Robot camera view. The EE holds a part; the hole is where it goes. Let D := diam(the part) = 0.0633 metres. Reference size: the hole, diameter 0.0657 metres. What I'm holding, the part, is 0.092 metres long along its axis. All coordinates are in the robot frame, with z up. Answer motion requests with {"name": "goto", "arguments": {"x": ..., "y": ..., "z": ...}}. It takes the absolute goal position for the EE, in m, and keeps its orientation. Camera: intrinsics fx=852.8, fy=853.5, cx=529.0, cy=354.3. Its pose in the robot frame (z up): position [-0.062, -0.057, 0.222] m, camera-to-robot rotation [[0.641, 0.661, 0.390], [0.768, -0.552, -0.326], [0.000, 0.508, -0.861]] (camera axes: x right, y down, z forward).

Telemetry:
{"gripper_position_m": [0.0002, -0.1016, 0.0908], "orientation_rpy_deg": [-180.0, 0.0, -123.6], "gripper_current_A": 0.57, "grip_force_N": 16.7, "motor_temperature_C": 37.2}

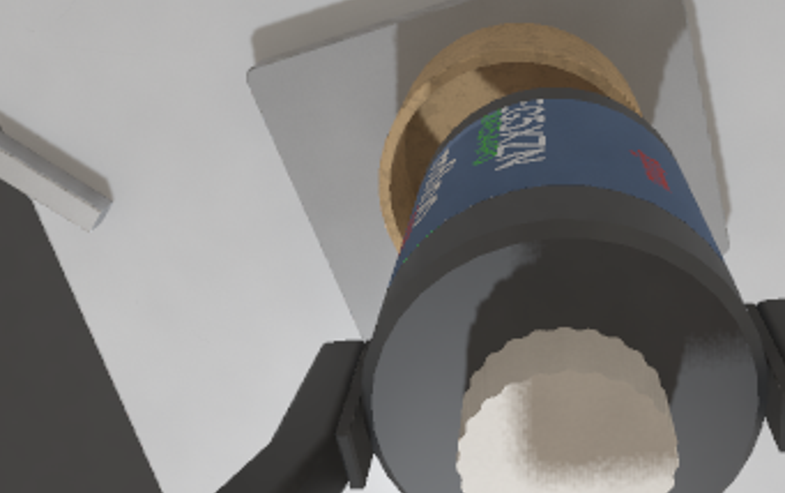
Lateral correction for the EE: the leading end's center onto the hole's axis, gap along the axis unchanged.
{"name": "goto", "arguments": {"x": -0.0048, "y": -0.1078, "z": 0.0908}}
